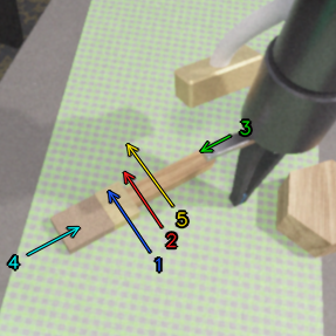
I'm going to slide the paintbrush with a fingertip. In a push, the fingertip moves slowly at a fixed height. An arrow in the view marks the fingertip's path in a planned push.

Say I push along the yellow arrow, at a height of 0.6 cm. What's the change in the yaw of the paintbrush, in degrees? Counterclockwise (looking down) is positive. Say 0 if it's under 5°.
43

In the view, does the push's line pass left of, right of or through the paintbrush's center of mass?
Right of it

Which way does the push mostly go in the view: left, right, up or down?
up

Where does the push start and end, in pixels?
From (172, 205) to (127, 144)
